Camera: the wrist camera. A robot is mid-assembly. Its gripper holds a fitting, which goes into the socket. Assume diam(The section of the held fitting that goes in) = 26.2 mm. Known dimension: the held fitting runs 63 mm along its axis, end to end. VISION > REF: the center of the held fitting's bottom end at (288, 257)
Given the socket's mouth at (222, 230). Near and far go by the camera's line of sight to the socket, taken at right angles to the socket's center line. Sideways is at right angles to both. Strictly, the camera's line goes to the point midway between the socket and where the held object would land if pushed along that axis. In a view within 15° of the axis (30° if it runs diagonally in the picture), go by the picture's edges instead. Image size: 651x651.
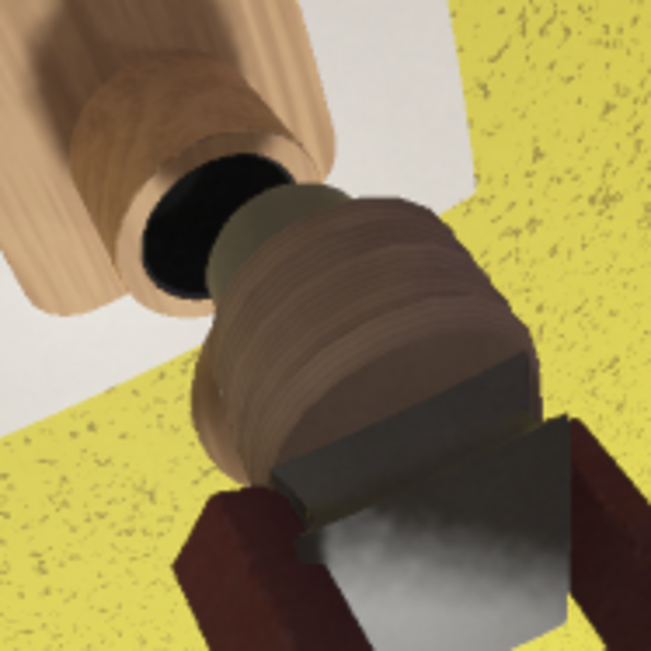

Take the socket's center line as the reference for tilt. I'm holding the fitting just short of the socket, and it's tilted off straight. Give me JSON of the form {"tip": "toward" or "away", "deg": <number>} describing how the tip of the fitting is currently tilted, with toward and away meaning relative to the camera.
{"tip": "away", "deg": 9.6}
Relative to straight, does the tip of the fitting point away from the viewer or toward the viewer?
away
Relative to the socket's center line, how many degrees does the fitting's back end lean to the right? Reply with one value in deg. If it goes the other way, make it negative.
-3.6
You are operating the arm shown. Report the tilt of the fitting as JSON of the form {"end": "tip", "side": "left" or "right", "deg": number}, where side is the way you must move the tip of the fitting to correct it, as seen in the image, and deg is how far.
{"end": "tip", "side": "left", "deg": 3.6}
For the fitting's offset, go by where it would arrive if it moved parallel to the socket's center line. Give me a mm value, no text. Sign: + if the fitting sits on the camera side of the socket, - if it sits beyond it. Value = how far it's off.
6
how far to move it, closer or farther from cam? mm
farther, 6 mm
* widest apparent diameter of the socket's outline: 165 px
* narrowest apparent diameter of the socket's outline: 118 px
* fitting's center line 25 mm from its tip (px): (343, 361)
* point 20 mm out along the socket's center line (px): (270, 307)
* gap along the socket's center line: 19 mm
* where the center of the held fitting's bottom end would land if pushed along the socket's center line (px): (239, 186)
